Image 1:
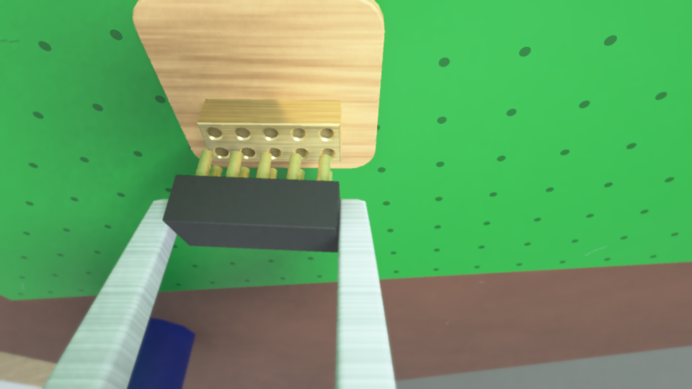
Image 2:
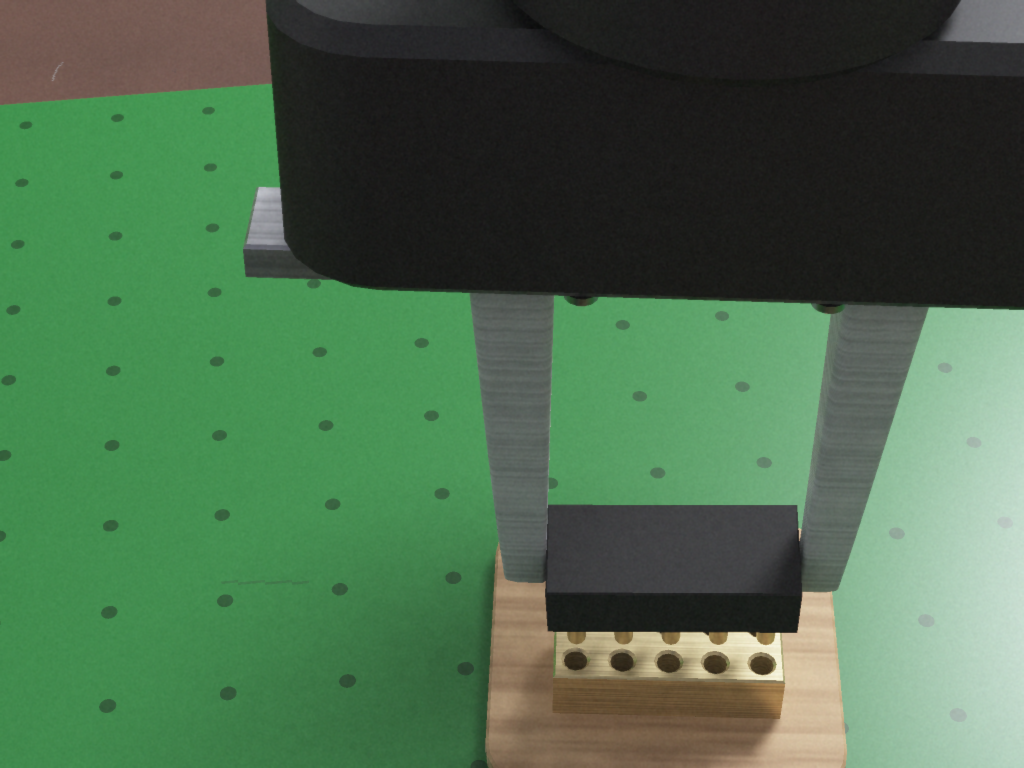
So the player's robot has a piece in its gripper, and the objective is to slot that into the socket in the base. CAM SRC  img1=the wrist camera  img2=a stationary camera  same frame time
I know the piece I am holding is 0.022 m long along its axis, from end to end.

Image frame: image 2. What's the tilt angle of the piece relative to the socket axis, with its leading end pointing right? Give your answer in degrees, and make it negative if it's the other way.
1
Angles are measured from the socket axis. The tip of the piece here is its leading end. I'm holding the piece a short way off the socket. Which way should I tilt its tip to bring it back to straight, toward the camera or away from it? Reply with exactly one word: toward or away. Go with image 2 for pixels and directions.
toward
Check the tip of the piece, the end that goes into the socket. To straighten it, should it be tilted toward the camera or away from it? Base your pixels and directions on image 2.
Toward the camera
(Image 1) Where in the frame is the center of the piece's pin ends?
(269, 163)
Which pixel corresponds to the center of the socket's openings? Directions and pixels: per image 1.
(272, 144)
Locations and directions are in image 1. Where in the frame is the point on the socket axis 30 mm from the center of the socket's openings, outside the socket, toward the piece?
(256, 231)
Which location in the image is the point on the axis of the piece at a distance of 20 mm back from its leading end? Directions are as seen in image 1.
(257, 229)
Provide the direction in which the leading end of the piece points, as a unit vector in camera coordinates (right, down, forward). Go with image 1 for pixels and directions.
[0.05, -0.89, 0.46]
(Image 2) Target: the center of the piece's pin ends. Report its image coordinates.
(670, 615)
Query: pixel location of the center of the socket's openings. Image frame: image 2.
(668, 642)
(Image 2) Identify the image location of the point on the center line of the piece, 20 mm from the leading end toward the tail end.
(672, 556)
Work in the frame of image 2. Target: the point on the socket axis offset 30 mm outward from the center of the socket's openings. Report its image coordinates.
(677, 529)
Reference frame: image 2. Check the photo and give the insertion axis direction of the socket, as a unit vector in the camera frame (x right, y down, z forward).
[0.00, 0.71, 0.71]
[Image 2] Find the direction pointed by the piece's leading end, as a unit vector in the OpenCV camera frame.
[0.04, 0.58, 0.82]
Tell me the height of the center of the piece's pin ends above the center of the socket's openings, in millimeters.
7.4 mm
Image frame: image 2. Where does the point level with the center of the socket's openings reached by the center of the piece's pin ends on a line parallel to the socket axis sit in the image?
(668, 642)
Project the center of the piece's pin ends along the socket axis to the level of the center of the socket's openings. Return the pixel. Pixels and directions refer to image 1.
(272, 144)
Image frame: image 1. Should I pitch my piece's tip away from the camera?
Yes.
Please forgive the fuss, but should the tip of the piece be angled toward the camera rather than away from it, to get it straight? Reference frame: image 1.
No
